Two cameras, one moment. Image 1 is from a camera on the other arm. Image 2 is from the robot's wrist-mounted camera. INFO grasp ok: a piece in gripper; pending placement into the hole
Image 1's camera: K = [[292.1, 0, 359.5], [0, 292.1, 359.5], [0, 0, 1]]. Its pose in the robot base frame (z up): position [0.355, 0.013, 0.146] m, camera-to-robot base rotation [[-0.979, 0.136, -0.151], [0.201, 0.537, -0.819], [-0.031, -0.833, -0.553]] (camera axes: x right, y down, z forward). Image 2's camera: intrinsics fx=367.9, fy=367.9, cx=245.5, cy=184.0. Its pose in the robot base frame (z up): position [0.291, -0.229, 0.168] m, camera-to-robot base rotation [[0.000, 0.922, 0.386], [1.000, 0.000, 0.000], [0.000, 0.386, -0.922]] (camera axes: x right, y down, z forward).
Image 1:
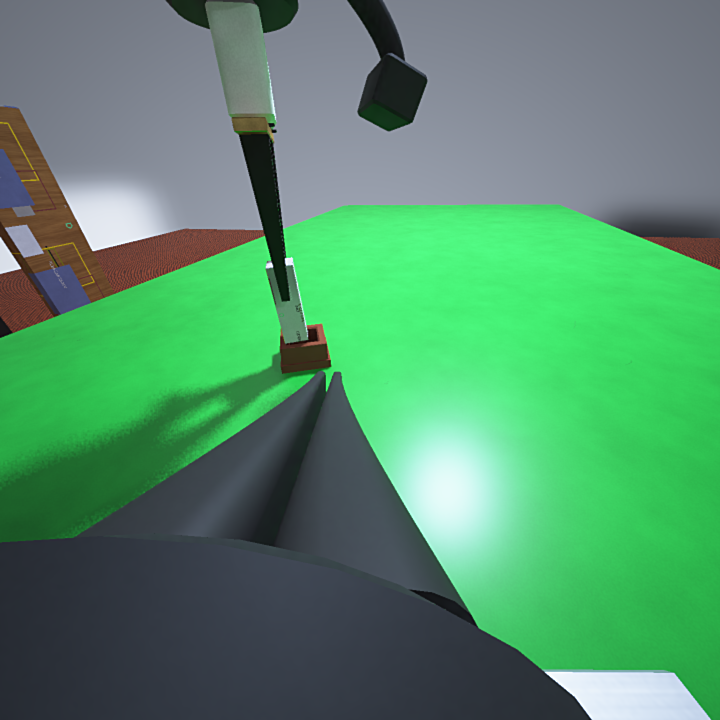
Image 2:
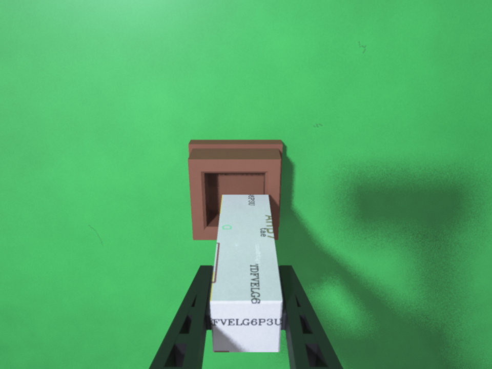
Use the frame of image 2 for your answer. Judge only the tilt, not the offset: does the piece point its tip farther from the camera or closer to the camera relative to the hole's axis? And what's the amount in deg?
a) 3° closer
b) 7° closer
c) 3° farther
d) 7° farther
a
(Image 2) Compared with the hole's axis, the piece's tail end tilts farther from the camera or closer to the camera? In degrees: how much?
farther, 3°
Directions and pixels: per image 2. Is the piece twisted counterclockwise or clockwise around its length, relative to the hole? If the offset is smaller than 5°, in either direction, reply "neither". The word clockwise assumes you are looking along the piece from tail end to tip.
neither
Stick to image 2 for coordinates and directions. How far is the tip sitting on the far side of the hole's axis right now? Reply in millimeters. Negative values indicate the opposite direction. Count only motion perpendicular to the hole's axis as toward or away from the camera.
5
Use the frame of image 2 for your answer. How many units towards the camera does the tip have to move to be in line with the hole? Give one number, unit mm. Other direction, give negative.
5
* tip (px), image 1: (296, 336)
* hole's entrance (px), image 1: (302, 335)
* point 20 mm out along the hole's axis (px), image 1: (299, 315)
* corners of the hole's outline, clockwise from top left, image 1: (287, 330), (316, 327), (318, 340), (287, 344)
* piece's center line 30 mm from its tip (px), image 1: (289, 306)
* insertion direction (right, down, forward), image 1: [0.03, 0.83, 0.55]
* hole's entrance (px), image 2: (235, 201)
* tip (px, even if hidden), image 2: (245, 214)
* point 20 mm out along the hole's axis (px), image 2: (233, 223)
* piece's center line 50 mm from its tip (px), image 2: (245, 289)
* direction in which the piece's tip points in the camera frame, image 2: [-0.01, -0.43, 0.90]
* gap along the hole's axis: 2 mm
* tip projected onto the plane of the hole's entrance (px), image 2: (245, 212)
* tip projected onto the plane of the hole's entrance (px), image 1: (296, 338)
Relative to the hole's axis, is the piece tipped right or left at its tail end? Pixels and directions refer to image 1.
left
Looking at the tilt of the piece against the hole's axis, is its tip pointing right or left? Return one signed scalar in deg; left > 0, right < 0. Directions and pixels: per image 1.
-3
